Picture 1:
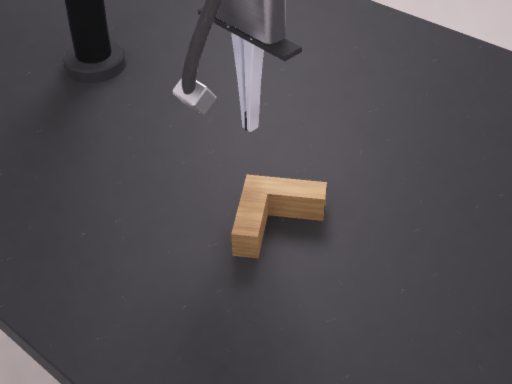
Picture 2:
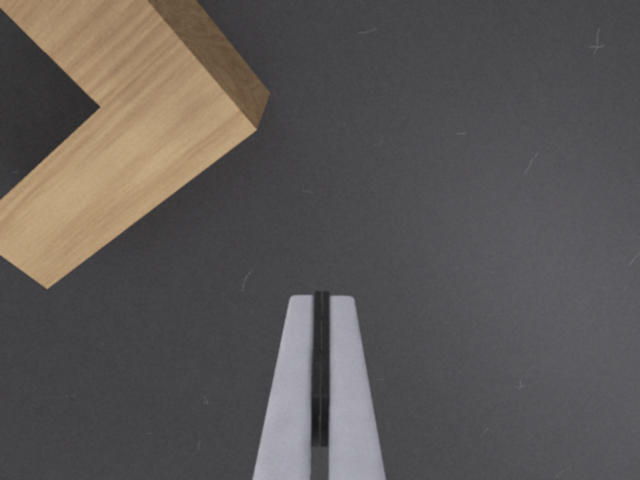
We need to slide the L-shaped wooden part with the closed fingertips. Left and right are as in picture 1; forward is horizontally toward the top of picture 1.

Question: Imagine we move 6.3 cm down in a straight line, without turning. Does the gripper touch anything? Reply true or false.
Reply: false
